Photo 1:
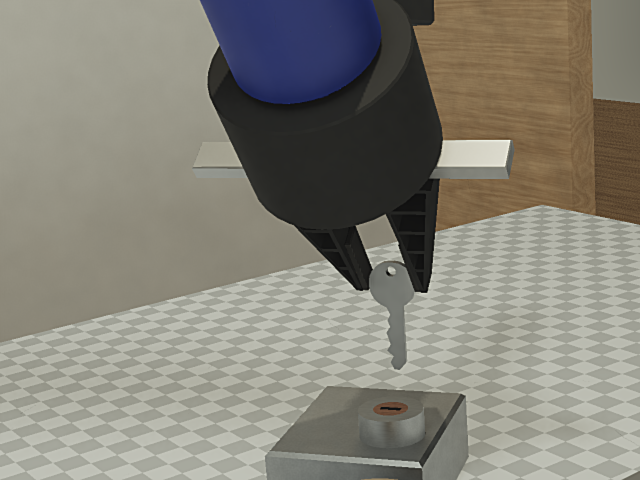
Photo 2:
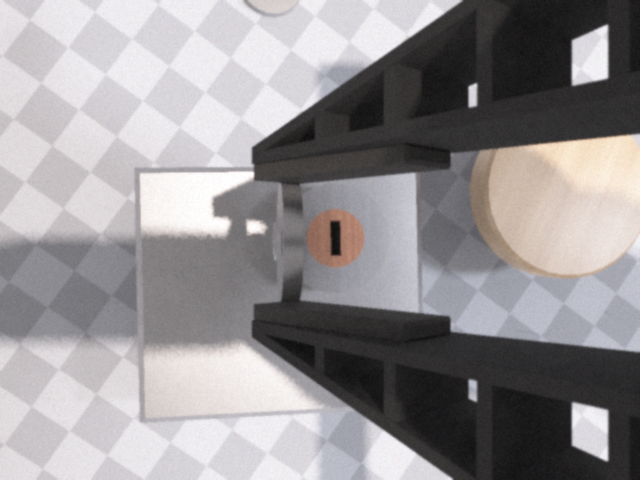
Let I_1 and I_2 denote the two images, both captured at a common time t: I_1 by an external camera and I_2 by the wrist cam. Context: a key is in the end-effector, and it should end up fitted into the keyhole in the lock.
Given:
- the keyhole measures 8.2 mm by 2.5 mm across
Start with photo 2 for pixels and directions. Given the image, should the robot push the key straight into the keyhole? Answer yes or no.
No. Move the key 14.1 mm to the right and 0.7 mm toward the top of the picture. Then slide it straight in.
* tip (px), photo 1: [397, 368]
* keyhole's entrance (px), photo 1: [390, 408]
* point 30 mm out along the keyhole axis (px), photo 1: [385, 334]
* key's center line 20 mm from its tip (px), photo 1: [394, 320]
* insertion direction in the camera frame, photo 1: [0.07, 0.97, 0.25]
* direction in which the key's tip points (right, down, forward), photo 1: [0.07, 0.97, 0.25]
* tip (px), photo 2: [276, 241]
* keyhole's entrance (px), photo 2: [335, 238]
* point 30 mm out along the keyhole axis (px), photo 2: [359, 237]
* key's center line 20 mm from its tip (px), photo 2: [282, 241]
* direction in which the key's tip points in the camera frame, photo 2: [-0.12, 0.00, 0.99]
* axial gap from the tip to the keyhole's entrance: 10.9 mm
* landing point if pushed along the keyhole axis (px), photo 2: [274, 241]
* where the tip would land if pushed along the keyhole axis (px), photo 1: [399, 394]

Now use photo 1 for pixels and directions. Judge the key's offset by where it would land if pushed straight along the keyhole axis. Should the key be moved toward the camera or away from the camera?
toward the camera

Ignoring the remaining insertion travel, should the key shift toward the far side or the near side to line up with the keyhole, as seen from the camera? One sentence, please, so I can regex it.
It should shift toward the near side.
